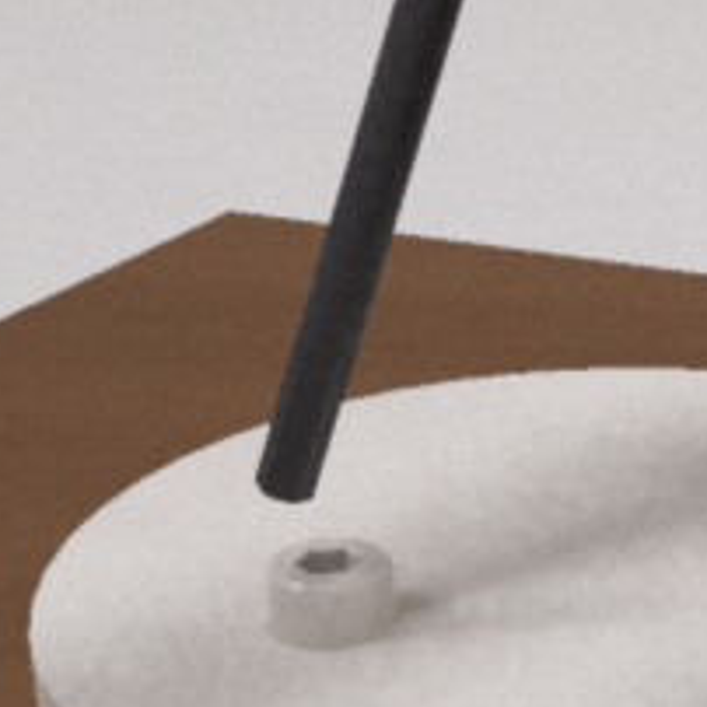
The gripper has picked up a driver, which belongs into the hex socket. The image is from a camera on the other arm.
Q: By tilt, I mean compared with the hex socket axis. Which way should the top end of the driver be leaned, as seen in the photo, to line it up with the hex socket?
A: Left
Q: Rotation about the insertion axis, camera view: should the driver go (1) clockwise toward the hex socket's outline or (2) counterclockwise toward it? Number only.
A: 2
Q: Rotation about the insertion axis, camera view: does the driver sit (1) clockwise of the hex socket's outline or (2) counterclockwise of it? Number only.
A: 1
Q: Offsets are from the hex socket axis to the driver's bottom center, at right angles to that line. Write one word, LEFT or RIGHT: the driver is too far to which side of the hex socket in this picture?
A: LEFT
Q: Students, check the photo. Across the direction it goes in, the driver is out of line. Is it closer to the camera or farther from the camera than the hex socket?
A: Closer
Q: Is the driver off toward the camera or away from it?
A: toward
